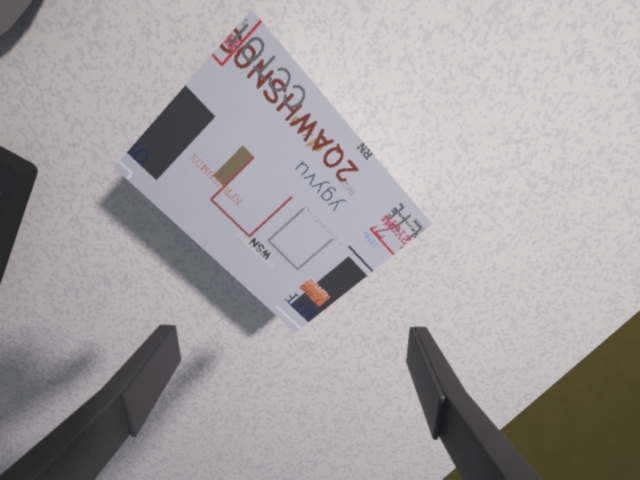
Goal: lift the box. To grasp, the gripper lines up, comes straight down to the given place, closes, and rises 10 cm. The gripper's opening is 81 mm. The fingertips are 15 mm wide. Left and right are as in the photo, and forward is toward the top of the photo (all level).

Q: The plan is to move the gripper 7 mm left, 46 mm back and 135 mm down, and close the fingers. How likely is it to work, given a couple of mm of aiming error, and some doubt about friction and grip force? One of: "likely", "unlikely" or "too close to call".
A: unlikely

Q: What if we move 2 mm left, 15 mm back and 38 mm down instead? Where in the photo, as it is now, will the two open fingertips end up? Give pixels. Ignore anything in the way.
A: (210, 319) and (380, 320)

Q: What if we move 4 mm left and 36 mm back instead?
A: (182, 420) and (389, 422)

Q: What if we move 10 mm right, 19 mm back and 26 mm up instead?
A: (185, 449) and (456, 452)

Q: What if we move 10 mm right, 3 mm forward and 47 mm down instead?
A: (239, 277) and (406, 278)

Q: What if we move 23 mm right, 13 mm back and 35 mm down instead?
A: (262, 319) and (436, 320)

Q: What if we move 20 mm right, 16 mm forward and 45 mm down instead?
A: (256, 253) and (430, 254)

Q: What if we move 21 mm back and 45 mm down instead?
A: (221, 322) and (382, 323)

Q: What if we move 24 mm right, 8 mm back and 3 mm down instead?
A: (249, 356) and (468, 357)
